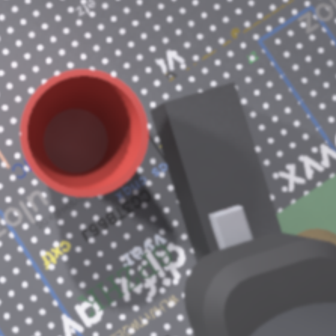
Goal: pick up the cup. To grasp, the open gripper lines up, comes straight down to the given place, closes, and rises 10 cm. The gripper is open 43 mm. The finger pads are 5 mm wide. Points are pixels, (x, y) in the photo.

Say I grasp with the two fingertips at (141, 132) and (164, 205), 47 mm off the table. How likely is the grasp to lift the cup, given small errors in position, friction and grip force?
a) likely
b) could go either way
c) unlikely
c
